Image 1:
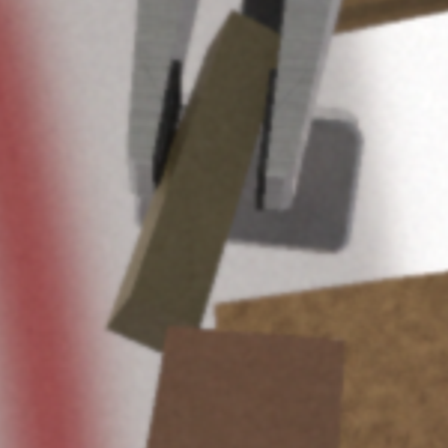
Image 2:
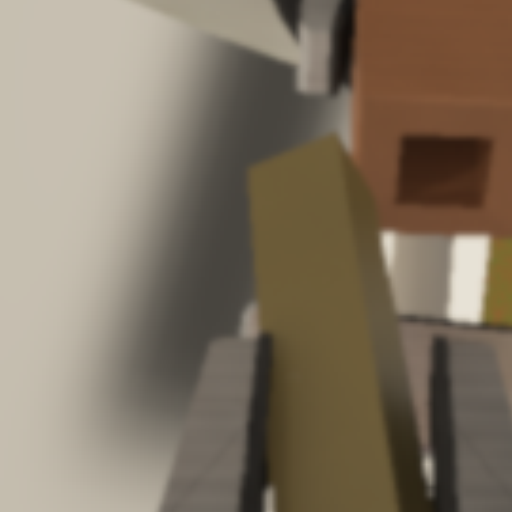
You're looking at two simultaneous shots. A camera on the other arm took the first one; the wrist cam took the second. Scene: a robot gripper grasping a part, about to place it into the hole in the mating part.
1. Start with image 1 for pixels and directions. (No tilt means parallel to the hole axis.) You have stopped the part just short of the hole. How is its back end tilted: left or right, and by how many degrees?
Right, 7°
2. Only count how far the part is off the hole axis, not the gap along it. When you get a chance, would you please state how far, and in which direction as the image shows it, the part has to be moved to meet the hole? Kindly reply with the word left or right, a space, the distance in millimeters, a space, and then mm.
right 12.8 mm
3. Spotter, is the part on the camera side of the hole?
No
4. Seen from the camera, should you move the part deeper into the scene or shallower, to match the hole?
Shallower
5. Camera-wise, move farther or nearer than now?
Nearer
